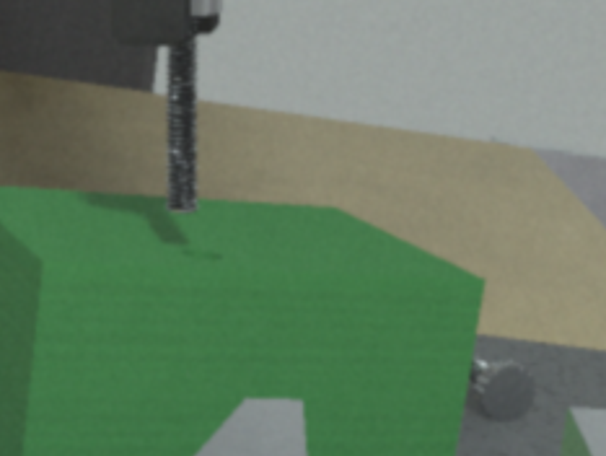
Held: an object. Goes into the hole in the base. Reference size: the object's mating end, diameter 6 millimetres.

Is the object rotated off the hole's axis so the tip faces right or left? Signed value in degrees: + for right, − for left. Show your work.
Tip at x=182, y=210
20 mm back along its center line: x=182, y=101
If it were straight, that would be at x=195, y=101
The difference has a component of 13.6 px left
At about 5.57 px/mm, that's 13.6 / 5.57 = 2.4 mm
Its tail end leans asin(2.4 / 20) = 7° that way, so its tip points right
Final answer: 7
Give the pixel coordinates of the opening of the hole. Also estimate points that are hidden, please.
x=202, y=254
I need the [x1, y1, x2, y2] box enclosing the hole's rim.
[182, 249, 222, 259]
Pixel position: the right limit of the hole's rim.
x=222, y=257
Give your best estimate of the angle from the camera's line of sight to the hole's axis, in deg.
78°
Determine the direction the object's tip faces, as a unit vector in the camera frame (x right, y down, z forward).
[-0.02, 0.96, 0.28]
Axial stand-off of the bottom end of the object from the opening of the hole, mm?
7.9 mm
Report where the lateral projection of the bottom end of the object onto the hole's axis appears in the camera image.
x=207, y=213
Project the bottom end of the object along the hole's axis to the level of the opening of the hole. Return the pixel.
x=176, y=252
